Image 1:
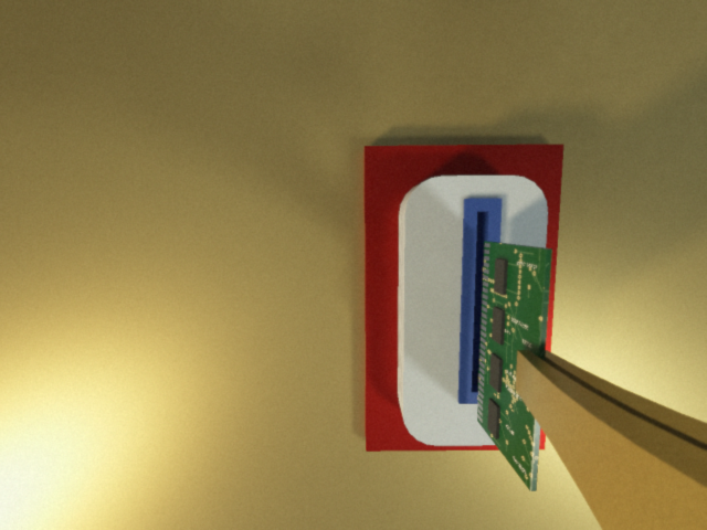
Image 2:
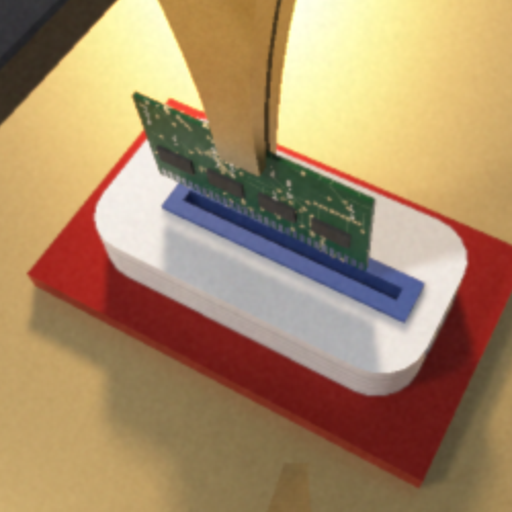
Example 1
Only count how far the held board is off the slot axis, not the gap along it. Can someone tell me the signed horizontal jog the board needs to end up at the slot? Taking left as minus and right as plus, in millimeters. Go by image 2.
+6.8 mm
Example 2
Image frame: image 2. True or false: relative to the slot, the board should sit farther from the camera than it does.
False
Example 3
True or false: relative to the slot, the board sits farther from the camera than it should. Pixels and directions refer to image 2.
True
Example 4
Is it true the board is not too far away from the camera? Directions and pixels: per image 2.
No
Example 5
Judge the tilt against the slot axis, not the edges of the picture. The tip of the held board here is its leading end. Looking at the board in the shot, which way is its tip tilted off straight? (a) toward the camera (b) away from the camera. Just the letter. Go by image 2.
b
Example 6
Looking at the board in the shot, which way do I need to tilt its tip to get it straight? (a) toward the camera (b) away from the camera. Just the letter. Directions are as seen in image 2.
a
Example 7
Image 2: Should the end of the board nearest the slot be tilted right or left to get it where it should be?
left
